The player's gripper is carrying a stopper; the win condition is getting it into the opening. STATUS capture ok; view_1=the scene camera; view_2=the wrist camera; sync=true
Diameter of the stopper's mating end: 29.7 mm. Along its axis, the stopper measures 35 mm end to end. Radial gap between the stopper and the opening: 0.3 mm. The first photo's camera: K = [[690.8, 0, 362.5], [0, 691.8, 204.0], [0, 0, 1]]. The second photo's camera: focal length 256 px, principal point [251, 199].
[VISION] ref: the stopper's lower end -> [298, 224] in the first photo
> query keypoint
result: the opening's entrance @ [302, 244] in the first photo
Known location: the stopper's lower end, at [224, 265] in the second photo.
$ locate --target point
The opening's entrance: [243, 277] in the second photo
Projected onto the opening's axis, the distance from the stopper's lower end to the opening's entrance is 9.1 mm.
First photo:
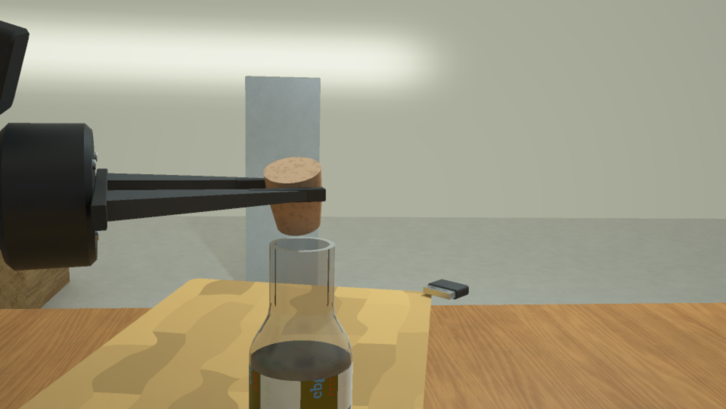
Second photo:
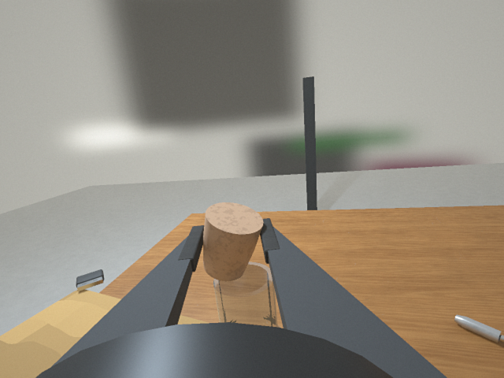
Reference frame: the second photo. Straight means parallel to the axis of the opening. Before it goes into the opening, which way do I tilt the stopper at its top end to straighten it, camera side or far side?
Far side

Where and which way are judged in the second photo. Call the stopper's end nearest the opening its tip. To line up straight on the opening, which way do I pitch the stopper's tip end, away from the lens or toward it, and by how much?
Toward the lens, 13°

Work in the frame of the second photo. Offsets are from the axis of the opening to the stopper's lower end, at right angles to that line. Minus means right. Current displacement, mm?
10.5 mm

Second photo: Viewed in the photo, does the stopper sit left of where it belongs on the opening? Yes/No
Yes

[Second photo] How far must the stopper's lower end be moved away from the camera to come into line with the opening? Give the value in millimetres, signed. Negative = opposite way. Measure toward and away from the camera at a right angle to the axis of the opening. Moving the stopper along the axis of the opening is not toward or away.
-1.5

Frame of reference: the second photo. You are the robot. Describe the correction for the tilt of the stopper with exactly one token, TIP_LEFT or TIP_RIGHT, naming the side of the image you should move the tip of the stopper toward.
TIP_RIGHT

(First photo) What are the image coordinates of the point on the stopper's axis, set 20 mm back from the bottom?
[295, 193]

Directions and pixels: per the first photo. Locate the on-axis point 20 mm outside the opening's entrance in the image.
[302, 208]

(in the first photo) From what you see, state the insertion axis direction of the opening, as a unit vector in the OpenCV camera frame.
[-0.03, 0.98, 0.17]

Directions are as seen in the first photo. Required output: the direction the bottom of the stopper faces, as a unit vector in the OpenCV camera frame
[0.06, 0.87, 0.49]

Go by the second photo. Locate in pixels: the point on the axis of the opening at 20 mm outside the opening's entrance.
[240, 247]

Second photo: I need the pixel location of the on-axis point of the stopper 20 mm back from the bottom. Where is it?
[230, 238]

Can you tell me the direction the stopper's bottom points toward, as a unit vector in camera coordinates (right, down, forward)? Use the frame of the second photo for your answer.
[-0.21, 0.87, 0.44]

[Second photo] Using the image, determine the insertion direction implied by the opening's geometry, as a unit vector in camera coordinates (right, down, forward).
[0.09, 0.96, 0.28]

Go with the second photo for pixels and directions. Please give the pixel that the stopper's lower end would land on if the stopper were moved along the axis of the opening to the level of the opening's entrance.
[226, 278]

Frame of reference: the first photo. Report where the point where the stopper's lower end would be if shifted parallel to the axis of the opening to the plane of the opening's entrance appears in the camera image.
[298, 239]
